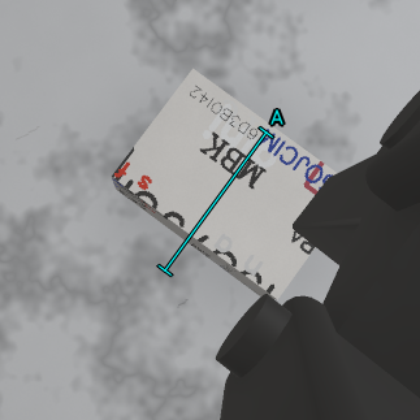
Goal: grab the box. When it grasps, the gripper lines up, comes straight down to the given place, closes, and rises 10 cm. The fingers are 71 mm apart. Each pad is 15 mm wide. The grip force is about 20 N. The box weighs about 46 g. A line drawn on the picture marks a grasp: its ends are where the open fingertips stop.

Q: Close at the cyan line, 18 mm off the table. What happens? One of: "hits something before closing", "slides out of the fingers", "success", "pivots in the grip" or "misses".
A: success
